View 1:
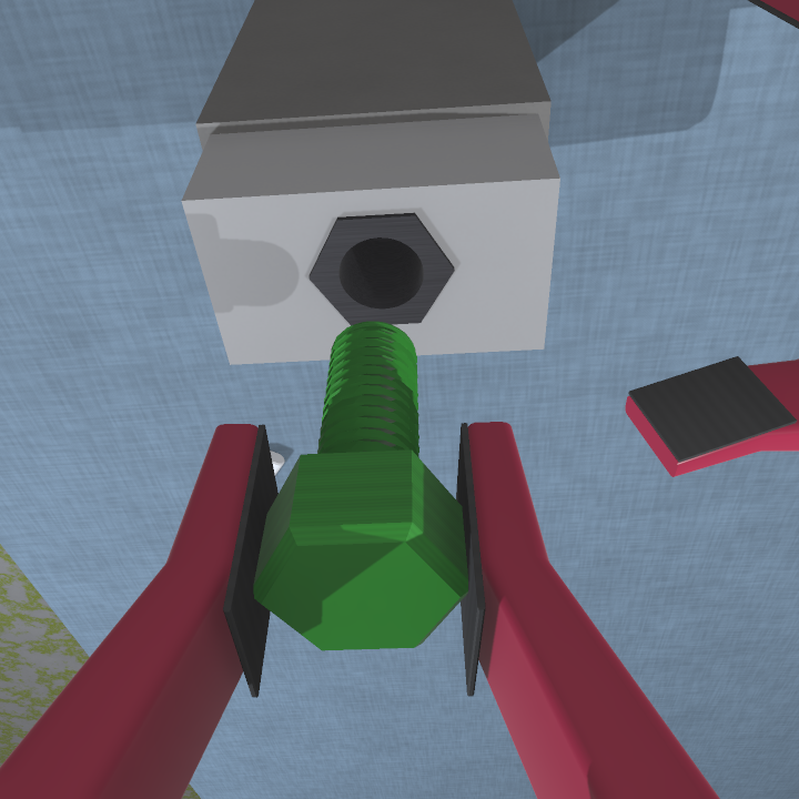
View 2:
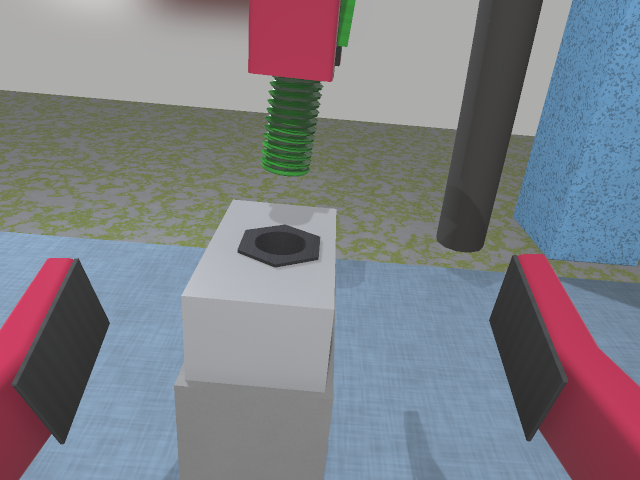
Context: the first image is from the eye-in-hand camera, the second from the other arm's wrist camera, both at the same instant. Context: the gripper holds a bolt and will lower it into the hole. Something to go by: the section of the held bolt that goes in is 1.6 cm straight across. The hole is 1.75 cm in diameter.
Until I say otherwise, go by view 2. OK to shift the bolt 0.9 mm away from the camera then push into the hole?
Not yet. That move goes the wrong way. Swing the bolt's tail end 5° left, pivoting on its leading end. Shift the bolt 0.9 mm toward the camera. Then slide it straight in.
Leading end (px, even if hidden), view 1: (373, 355)
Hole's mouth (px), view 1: (381, 274)
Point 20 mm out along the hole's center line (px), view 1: (379, 335)
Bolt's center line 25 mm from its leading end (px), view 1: (368, 449)
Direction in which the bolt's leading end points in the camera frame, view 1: [0.01, -0.63, 0.78]
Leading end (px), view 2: (284, 168)
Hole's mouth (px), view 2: (280, 242)
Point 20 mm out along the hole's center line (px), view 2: (283, 186)
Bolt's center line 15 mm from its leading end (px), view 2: (291, 121)
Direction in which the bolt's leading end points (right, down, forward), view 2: [-0.16, 0.89, 0.43]
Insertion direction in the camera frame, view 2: [-0.08, 0.90, 0.44]
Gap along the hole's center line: 25.7 mm
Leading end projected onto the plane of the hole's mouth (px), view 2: (281, 241)
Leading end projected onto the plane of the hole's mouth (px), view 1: (376, 274)
